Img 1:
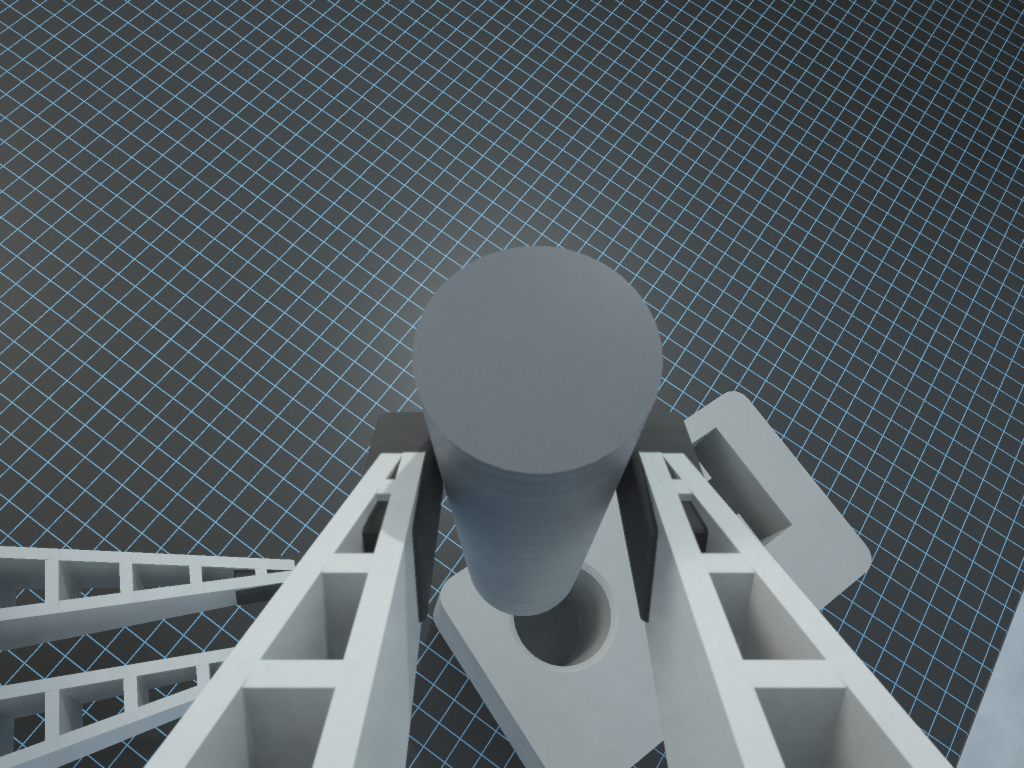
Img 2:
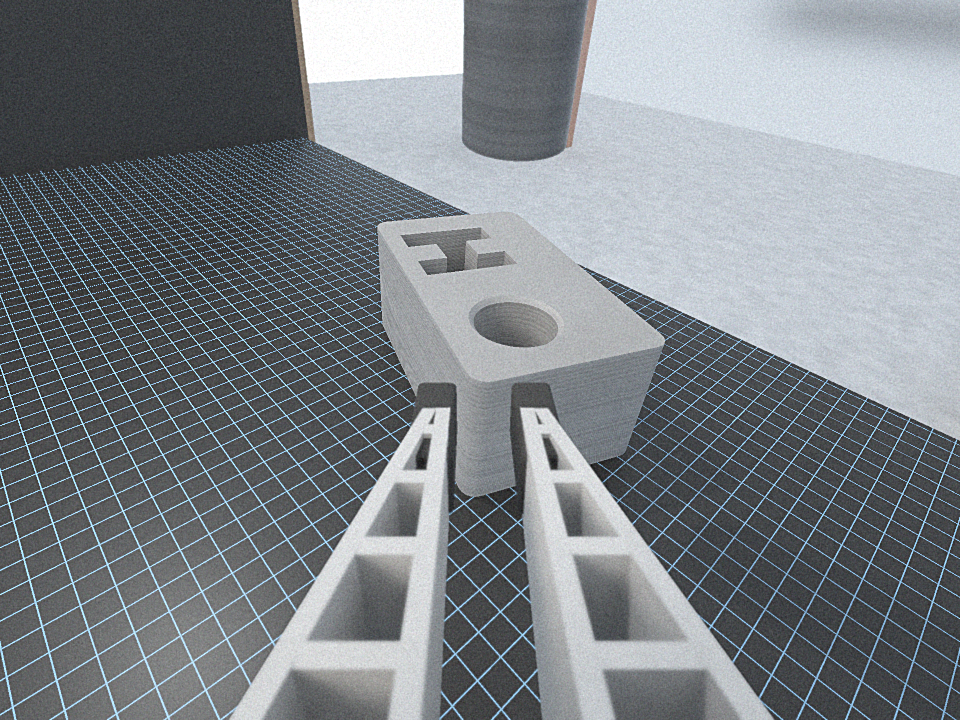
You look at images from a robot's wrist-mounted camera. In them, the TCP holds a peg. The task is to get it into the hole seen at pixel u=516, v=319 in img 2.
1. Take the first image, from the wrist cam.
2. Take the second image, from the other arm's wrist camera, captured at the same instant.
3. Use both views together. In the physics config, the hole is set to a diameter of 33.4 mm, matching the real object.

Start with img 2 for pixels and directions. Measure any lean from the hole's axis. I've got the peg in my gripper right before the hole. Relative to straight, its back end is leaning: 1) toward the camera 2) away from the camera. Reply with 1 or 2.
1
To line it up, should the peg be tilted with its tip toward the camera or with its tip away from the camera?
Tilt it 7° with its tip toward the camera.
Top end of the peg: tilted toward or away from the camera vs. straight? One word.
toward
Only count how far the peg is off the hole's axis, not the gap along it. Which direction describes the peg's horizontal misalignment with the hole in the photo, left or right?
Left
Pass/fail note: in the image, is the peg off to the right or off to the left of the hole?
Off to the left
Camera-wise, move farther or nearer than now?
Farther
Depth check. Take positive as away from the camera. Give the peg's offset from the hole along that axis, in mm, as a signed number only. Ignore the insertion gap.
-22.9
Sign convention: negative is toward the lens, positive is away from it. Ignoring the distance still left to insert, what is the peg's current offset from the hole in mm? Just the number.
-22.9
